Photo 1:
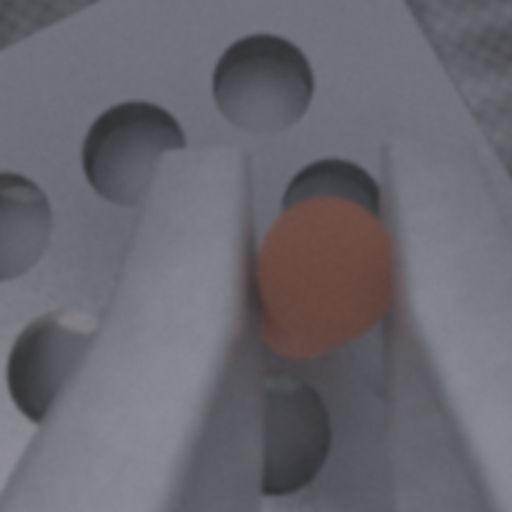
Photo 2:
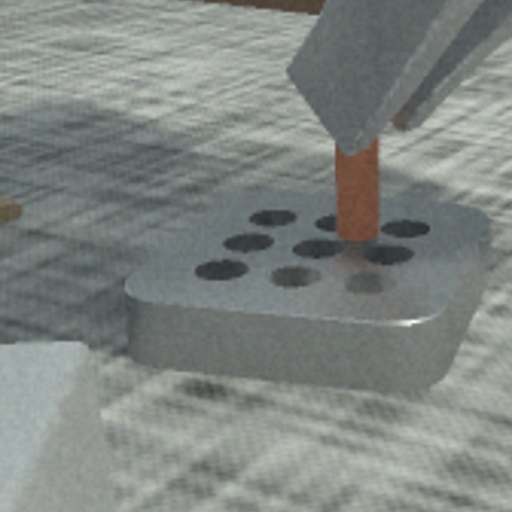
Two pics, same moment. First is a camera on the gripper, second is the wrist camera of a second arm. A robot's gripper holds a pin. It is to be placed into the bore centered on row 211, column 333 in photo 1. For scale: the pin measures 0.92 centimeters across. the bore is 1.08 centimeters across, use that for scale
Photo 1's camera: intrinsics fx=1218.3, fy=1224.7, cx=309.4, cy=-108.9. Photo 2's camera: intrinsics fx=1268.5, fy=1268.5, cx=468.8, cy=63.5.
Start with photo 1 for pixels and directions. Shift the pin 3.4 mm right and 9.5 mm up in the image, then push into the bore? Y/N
Yes. It's already straight, so go ahead.
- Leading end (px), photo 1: [301, 309]
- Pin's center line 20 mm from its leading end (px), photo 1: [310, 295]
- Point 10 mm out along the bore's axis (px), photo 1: [340, 197]
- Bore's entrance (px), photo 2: [338, 223]
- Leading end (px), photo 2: [358, 233]
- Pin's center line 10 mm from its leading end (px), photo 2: [357, 188]
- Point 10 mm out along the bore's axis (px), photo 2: [338, 180]
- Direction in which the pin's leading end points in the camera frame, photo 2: [-0.01, 0.97, 0.23]
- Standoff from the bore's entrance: 1.2 mm
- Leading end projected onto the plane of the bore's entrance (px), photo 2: [358, 238]
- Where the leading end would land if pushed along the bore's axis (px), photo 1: [300, 310]
